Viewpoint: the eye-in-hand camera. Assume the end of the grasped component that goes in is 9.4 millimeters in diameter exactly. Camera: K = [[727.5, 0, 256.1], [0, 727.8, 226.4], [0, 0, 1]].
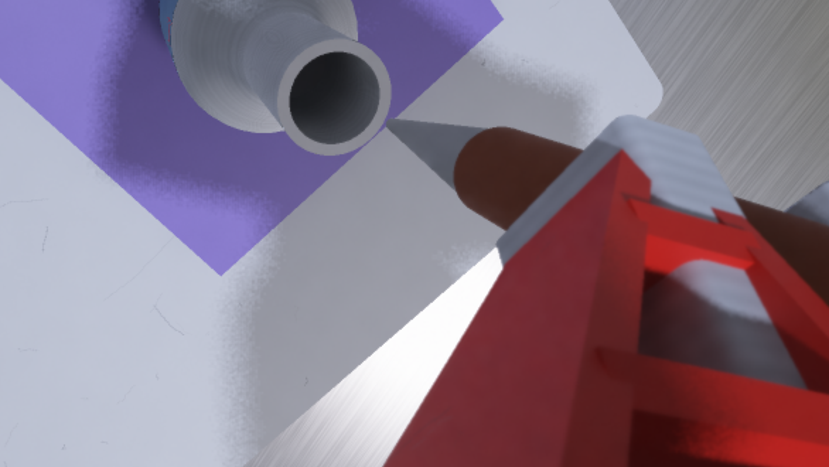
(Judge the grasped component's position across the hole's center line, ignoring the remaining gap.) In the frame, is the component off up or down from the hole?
down
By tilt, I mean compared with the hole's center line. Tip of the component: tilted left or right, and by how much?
Right by 2°
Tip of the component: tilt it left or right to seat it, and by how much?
Left by 2°
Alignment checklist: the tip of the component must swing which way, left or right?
left
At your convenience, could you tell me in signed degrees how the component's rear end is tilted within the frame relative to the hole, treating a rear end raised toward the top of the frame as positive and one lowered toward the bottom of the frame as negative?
+7°
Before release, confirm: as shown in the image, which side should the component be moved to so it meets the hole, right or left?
Left
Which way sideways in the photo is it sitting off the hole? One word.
right
